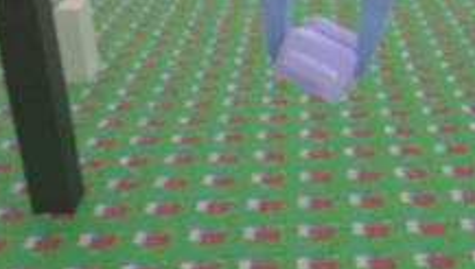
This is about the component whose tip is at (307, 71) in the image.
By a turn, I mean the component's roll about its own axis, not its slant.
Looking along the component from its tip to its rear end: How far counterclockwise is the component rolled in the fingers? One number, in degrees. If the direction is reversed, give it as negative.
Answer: -20
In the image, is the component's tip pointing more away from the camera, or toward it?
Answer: toward
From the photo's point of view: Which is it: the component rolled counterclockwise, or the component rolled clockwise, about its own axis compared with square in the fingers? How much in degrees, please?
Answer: clockwise, 20°
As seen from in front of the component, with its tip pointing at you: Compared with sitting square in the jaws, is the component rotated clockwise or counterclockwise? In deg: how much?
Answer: clockwise, 20°
